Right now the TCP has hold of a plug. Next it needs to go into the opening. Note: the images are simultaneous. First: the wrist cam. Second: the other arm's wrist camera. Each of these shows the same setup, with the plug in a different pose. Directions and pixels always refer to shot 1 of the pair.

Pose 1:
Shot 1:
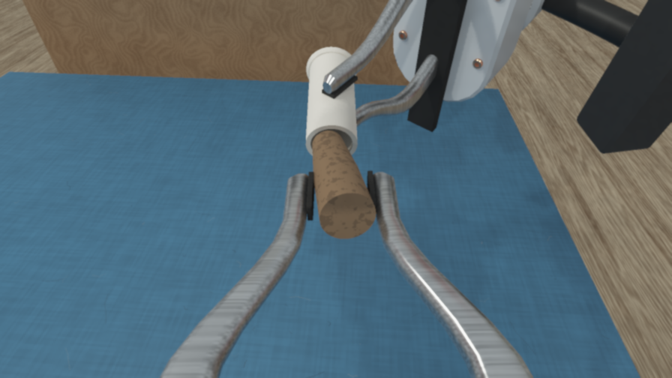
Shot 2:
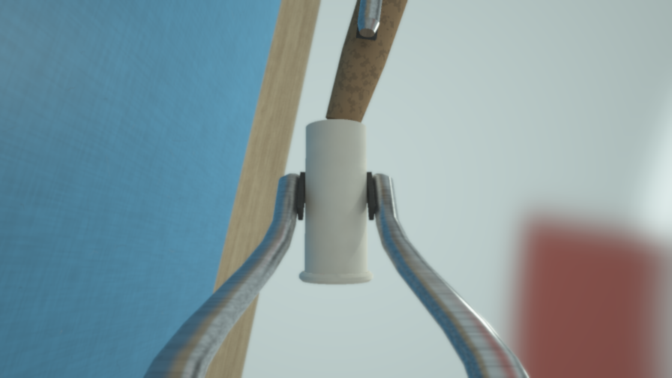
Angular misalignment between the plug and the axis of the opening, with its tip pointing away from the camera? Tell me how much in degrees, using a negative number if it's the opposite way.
19

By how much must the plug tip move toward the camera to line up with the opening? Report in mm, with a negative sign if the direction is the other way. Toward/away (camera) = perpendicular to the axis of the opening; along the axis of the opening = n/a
-2

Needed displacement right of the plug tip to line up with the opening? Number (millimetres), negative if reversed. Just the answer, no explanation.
1

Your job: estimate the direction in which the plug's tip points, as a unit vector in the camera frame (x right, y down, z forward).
[-0.14, -0.54, 0.83]

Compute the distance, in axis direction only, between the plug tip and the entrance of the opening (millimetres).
2 mm

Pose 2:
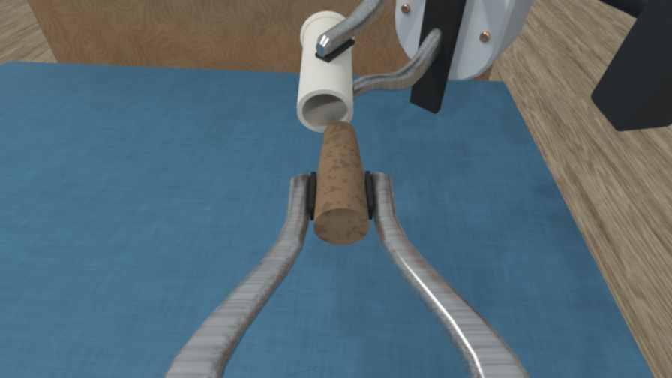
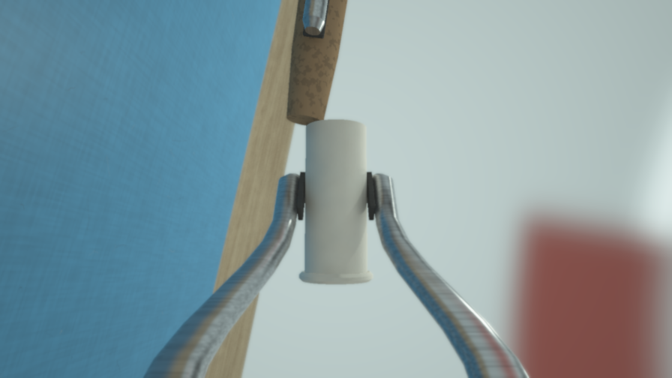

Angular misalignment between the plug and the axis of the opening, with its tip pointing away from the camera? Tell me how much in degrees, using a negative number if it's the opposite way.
8

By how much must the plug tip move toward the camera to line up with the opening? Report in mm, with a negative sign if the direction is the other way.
9

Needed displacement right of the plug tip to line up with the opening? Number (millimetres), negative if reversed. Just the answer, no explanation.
-5

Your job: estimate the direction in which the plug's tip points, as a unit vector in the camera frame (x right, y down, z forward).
[0.00, -0.69, 0.72]

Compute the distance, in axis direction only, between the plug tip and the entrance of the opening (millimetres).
1 mm

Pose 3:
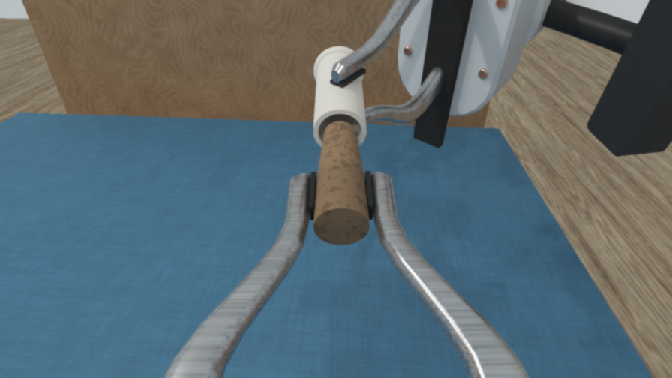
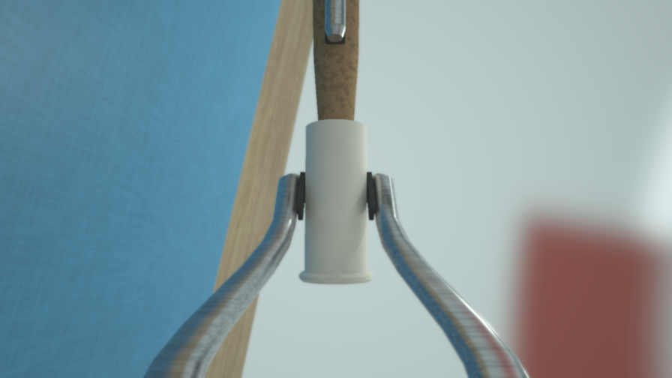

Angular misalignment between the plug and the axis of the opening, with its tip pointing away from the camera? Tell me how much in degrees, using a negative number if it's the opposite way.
0

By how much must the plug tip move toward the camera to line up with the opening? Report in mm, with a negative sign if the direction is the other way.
0

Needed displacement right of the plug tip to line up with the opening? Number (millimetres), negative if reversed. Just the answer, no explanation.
0

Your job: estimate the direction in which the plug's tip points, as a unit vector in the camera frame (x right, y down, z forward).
[0.00, -0.69, 0.72]

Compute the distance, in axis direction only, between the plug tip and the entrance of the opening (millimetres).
1 mm

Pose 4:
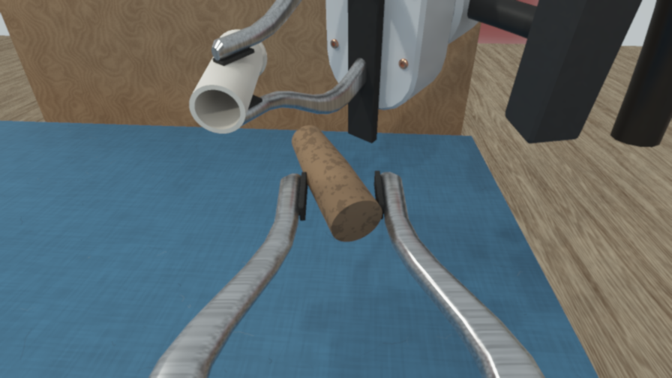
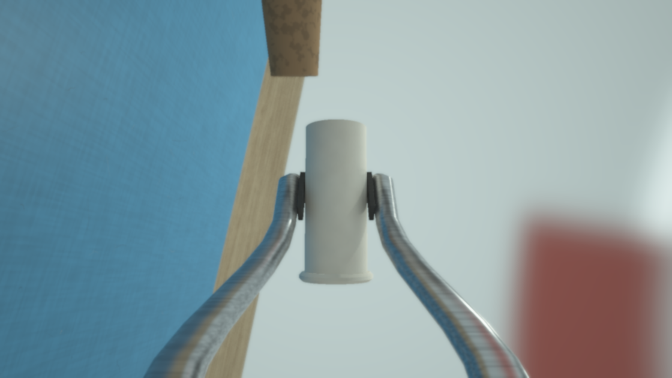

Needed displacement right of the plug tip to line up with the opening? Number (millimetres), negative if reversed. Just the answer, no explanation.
-31

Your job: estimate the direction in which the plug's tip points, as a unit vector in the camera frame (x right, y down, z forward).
[-0.37, -0.62, 0.69]

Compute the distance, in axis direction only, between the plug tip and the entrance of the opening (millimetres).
4 mm

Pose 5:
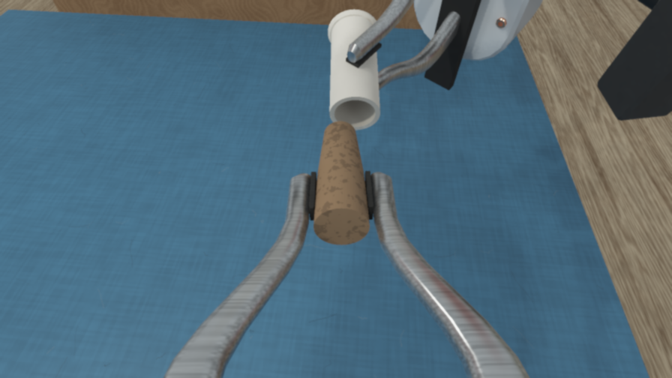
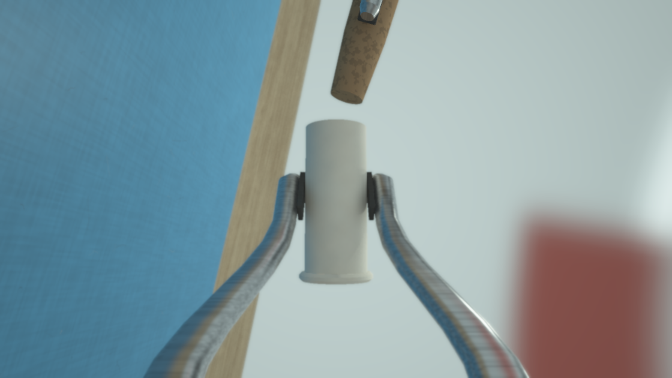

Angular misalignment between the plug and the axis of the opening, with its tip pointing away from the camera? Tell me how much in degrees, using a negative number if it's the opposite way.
16

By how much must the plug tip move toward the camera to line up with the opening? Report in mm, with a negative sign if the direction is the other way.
-3

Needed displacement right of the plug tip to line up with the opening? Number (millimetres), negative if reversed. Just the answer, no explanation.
5

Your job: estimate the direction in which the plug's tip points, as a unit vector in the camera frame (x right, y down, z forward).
[0.00, -0.69, 0.72]

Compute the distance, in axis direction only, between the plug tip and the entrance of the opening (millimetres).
12 mm

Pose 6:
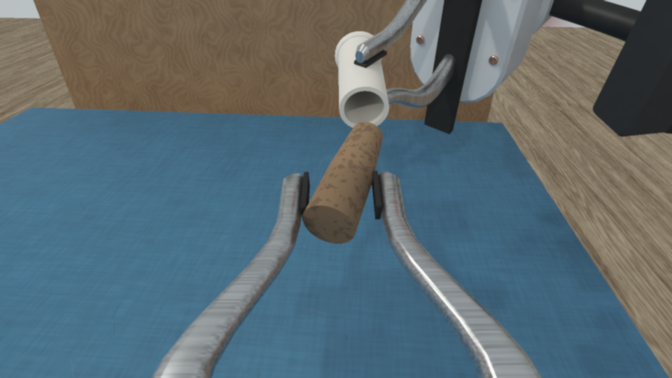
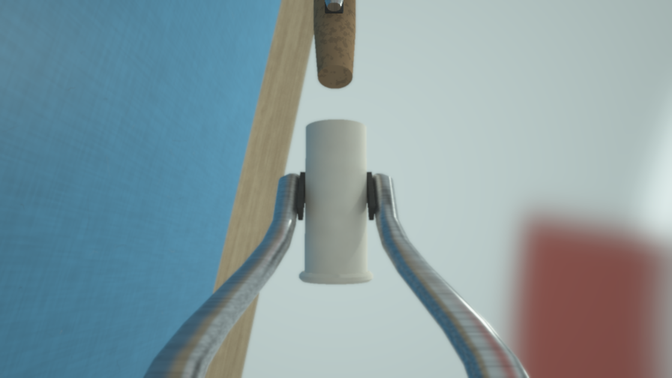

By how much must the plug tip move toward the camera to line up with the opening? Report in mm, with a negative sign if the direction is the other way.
0

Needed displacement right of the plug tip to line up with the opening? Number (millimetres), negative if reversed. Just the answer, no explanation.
0

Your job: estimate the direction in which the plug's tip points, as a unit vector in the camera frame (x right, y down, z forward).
[0.30, -0.67, 0.68]

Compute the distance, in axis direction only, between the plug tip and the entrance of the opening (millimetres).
16 mm
